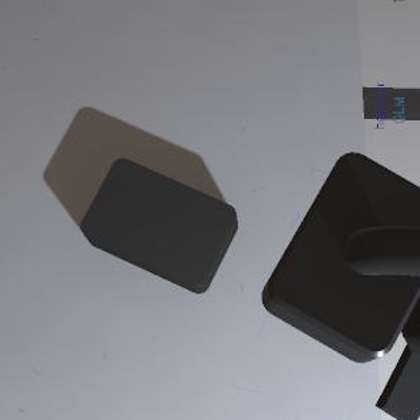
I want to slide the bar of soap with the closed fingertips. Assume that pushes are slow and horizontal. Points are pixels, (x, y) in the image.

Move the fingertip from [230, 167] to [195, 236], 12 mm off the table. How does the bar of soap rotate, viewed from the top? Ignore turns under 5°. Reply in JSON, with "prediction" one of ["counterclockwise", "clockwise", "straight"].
{"prediction": "clockwise"}
